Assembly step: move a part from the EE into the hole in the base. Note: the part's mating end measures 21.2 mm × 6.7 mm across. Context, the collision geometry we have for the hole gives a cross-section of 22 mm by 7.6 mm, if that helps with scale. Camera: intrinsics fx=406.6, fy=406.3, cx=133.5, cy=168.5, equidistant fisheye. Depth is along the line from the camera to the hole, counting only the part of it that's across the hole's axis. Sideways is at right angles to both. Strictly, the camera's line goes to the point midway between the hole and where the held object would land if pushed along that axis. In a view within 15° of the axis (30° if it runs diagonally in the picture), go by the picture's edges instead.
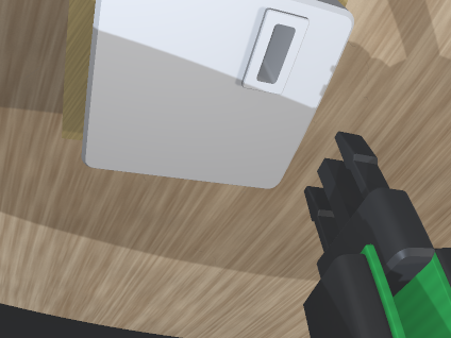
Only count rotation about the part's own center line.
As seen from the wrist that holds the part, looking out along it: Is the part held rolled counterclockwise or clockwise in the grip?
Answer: Clockwise
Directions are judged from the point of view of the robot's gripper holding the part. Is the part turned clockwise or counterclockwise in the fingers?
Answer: Clockwise
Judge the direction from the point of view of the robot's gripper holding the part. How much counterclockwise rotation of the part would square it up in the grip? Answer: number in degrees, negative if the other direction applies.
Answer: 7
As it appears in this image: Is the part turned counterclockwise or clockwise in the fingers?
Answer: Clockwise
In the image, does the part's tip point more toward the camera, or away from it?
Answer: Away
